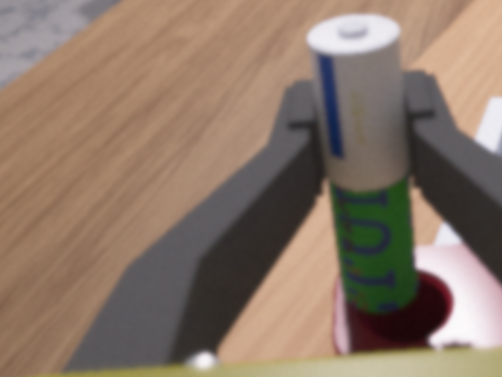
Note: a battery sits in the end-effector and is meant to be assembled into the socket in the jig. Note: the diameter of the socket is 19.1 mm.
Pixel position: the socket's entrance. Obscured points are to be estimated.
(405, 303)

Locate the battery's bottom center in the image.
(379, 283)

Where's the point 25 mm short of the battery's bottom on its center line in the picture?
(370, 196)

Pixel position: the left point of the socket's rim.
(364, 309)

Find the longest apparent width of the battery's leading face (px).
77

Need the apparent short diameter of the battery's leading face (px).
56

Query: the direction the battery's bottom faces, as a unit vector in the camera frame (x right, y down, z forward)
[0.11, 0.91, 0.40]

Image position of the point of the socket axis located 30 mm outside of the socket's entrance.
(389, 198)

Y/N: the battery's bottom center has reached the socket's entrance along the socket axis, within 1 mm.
Yes

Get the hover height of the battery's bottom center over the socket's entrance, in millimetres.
0.6

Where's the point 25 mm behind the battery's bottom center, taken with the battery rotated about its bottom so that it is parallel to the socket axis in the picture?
(364, 199)

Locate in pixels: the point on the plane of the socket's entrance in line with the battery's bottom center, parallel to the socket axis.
(380, 285)

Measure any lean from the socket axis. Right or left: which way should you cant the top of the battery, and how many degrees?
Left, 3 degrees

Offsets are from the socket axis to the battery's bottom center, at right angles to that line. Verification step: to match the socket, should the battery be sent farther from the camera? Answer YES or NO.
NO

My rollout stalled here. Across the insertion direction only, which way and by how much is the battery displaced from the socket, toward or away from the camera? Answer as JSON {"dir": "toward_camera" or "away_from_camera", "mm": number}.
{"dir": "away_from_camera", "mm": 6.4}

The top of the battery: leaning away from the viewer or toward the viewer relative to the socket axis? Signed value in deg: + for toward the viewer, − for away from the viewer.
-1

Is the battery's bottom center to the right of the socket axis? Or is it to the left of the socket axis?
Left

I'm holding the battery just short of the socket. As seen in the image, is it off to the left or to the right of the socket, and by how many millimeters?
To the left, 5.2 mm
